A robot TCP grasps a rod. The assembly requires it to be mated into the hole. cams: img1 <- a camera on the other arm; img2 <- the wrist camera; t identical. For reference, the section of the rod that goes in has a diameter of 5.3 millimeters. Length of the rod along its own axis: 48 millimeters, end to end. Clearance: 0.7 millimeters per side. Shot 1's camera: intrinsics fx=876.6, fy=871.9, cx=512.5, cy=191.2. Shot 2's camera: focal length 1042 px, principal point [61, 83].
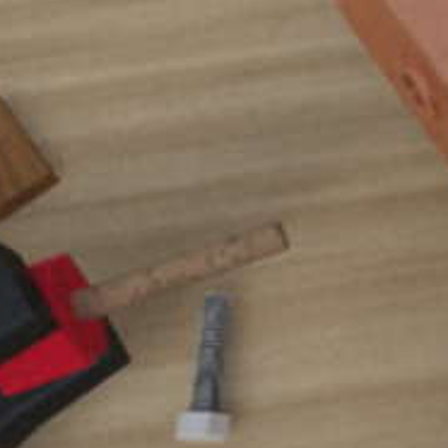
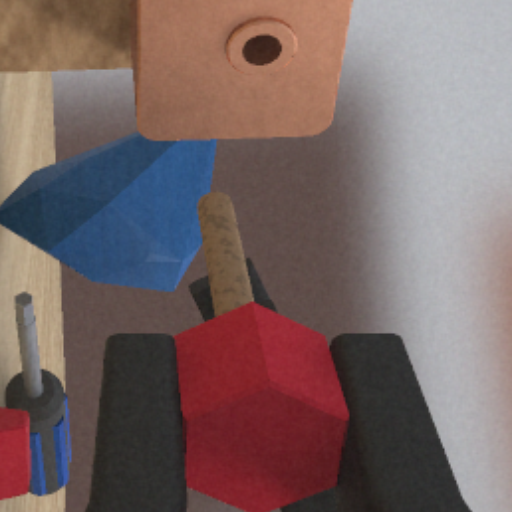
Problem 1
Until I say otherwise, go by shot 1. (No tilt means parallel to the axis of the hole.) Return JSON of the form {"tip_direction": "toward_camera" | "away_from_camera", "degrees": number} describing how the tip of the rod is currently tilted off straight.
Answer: {"tip_direction": "toward_camera", "degrees": 7}

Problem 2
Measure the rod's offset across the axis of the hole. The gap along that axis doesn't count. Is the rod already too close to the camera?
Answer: No
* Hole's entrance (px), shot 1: [413, 90]
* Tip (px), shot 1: [284, 234]
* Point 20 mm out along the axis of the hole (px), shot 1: [306, 152]
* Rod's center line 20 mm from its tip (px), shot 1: [166, 276]
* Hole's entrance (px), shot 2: [261, 50]
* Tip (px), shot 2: [214, 205]
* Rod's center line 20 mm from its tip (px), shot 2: [231, 290]
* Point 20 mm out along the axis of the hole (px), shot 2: [281, 131]
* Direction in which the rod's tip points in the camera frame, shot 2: [0.02, -0.46, 0.89]
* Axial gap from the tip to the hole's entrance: 30.0 mm
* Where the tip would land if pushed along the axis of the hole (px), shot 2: [194, 76]
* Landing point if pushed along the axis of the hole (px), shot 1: [436, 143]
